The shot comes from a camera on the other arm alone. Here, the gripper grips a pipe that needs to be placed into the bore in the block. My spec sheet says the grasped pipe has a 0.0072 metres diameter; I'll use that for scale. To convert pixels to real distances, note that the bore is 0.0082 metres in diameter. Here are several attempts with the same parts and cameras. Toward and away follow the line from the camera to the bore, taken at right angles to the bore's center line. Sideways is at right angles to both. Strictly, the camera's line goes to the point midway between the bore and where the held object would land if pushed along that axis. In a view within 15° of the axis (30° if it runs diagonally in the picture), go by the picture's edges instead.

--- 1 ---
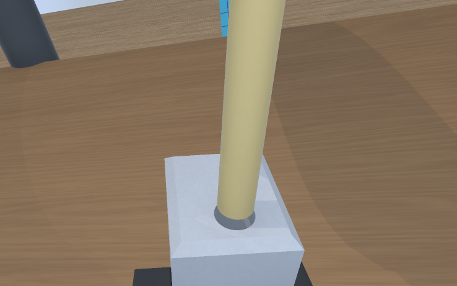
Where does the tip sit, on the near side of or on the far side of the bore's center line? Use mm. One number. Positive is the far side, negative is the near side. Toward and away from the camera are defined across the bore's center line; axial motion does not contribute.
0
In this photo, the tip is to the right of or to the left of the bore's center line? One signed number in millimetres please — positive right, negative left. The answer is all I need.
0
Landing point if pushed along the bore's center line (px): x=234, y=214
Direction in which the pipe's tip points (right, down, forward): [0.05, 0.80, 0.59]

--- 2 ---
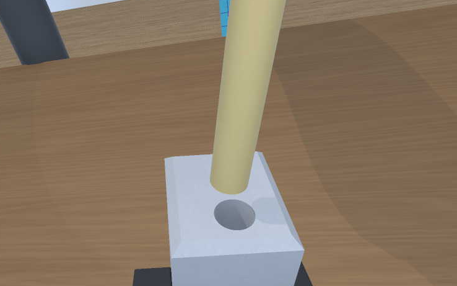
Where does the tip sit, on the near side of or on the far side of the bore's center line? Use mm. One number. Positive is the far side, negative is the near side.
1
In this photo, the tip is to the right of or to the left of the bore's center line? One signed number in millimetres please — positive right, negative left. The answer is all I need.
-2
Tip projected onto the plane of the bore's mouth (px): x=226, y=210
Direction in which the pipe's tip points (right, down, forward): [0.00, 0.80, 0.60]

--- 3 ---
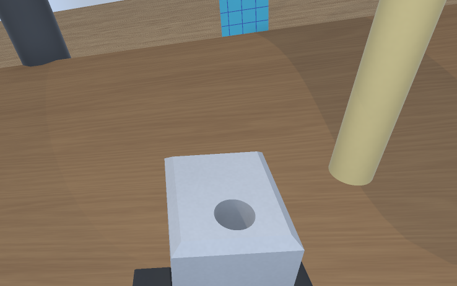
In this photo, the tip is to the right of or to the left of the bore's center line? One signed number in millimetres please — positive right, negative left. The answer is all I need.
18
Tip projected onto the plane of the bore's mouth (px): x=335, y=214
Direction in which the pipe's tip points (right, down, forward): [0.05, 0.81, 0.59]
